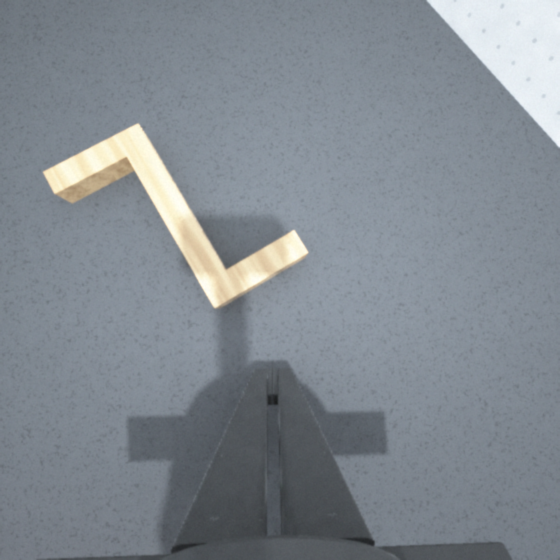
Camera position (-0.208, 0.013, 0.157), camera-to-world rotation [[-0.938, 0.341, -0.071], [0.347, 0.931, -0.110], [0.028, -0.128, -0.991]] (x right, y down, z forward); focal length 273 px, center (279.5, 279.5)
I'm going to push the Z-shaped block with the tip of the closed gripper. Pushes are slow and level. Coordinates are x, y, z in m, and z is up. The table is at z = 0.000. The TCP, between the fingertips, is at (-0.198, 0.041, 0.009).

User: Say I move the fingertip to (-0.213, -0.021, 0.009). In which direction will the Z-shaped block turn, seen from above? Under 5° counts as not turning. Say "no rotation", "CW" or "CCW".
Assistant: CCW
